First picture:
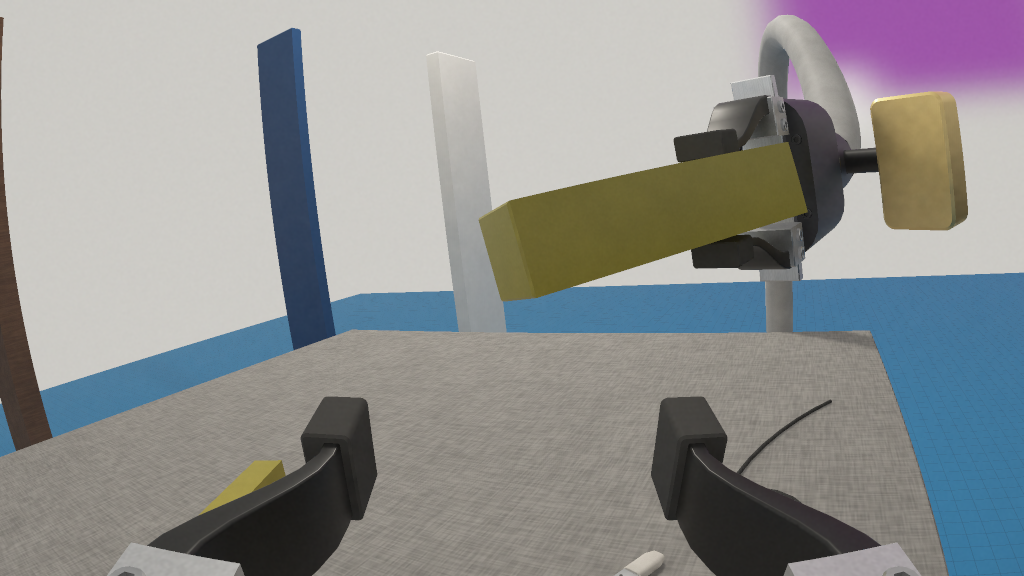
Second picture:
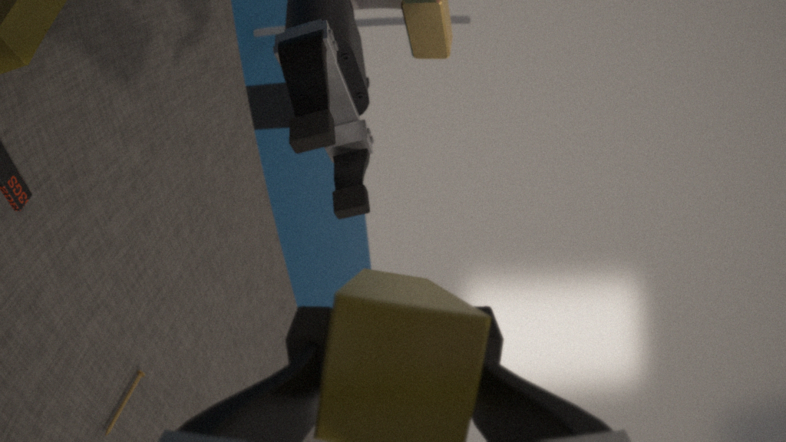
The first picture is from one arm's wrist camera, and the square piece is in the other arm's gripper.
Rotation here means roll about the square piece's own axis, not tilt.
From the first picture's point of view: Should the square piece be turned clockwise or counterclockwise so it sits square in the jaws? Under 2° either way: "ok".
Clockwise

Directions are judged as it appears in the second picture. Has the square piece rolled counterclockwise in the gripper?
No

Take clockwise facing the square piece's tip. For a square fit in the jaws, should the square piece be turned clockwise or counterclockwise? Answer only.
Clockwise

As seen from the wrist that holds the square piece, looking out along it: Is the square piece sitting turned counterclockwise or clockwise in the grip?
Clockwise
